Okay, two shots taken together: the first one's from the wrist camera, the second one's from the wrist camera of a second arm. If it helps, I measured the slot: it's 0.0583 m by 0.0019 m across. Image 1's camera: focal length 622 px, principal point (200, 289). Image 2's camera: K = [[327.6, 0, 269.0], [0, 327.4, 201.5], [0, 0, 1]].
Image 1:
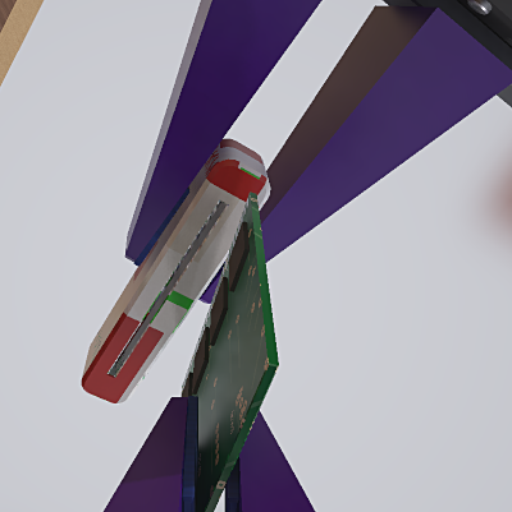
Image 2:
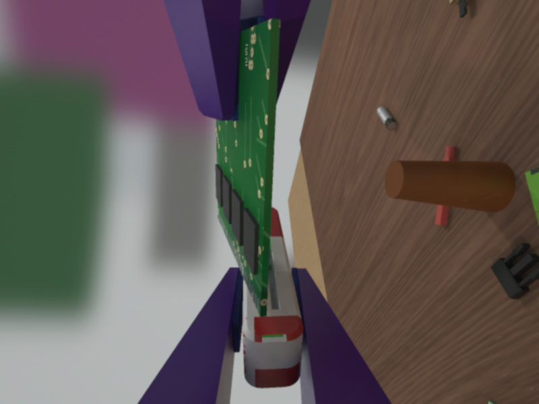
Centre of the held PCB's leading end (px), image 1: (215, 298)
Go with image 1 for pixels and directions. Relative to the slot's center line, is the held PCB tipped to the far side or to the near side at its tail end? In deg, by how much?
0°
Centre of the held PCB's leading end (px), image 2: (236, 255)
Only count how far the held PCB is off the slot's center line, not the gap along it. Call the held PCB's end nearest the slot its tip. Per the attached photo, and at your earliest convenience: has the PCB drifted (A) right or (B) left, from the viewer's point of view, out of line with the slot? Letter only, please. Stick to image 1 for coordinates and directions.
A
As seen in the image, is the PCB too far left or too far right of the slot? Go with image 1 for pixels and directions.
Too far right
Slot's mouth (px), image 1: (162, 296)
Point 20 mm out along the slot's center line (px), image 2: (269, 195)
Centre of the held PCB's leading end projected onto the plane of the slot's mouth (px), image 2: (236, 263)
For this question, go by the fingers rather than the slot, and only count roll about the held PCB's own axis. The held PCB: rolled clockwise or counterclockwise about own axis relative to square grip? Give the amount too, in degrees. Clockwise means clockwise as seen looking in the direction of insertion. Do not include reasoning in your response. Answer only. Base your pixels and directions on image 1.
Clockwise, 16°
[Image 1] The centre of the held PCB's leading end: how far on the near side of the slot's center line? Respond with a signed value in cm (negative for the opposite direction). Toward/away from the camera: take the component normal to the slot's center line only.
0.15
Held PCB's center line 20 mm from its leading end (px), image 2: (236, 195)
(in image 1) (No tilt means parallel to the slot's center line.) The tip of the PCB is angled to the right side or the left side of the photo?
It is angled to the right side.
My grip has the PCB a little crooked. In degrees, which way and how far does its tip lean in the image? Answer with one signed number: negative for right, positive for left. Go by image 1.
-2°
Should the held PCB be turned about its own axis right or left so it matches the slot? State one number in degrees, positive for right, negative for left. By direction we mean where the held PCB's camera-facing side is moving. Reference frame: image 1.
14
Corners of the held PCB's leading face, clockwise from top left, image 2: (218, 219), (222, 218), (265, 314), (259, 315)
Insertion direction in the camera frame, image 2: [-0.01, 0.92, 0.38]
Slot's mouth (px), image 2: (268, 250)
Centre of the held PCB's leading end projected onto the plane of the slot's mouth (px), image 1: (215, 292)
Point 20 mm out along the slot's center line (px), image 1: (159, 344)
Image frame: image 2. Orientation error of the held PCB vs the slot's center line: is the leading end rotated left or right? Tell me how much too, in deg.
Left, 2°
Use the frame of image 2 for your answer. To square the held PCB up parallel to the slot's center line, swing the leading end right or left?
Right
